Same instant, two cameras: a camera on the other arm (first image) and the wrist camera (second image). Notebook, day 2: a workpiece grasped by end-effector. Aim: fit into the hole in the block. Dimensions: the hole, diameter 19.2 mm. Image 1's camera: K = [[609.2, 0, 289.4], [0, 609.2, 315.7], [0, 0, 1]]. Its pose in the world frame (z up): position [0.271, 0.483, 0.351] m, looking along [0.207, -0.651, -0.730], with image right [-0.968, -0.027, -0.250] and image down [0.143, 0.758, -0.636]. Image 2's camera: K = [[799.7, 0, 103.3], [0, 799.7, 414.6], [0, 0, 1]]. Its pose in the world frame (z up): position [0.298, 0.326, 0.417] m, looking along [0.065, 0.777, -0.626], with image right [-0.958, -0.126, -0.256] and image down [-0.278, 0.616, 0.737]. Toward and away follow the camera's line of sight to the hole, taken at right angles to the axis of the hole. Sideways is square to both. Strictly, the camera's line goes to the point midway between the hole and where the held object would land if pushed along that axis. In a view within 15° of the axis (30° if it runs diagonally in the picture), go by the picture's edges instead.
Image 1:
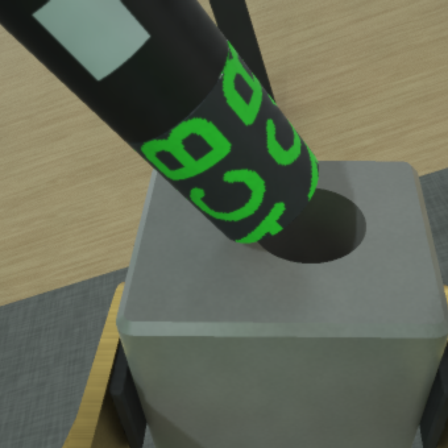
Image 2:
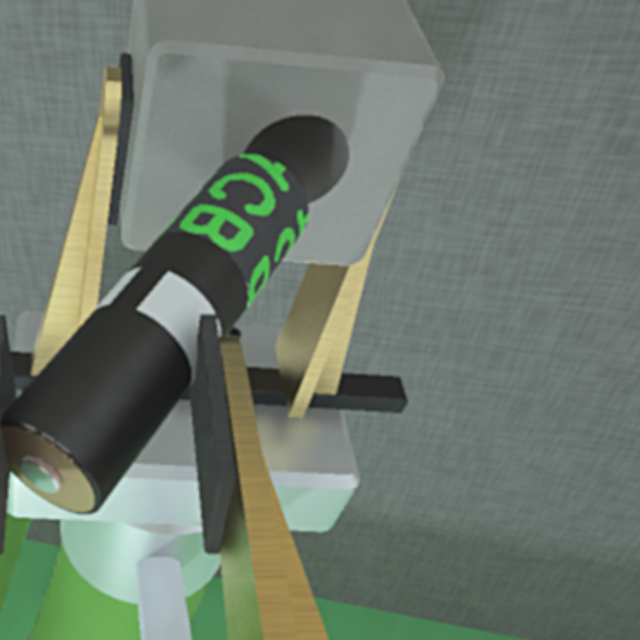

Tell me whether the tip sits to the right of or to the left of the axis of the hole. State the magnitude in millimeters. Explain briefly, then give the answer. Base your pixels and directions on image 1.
Tip at (268, 194), hole at (308, 223)
Gap along the axis ≈ 7.9 mm
Pushed straight in, it lands at (269, 233)
Its miss has a component of 39.2 px to the left
Scale that way ≈ 6.06 px/mm
Offset = 39.2 / 6.06 = 6.5 mm
Answer: left, 6.5 mm

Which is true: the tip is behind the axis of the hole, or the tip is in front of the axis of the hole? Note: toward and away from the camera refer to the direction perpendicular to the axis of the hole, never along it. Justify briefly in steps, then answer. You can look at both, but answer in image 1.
Image 1: tip at (268, 194), hole at (308, 223)
Image 2: tip at (260, 201), hole at (294, 164)
Let g be the gap along the axis, d the offset away from image 1's camera, and s the offset to the right in image 1
s ≈ -6.5 mm
In image 1 it looks 4.1 mm out along the axis: 0.76 g + 0.65 d + 0.03 s = 4.1
In image 2 it looks 4.1 mm out along the axis: 0.59 g - 0.71 d + 0.39 s = 4.1
Solving: g = 8.0 mm, d = -2.7 mm
Answer: in front

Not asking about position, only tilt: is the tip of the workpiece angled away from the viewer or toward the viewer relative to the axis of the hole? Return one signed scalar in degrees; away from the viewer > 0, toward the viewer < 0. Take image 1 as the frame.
7

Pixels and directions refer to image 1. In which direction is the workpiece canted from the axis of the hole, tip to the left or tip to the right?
right
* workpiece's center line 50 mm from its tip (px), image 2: (104, 395)
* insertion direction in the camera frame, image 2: [0.00, -0.78, 0.62]
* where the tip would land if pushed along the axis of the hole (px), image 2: (254, 173)
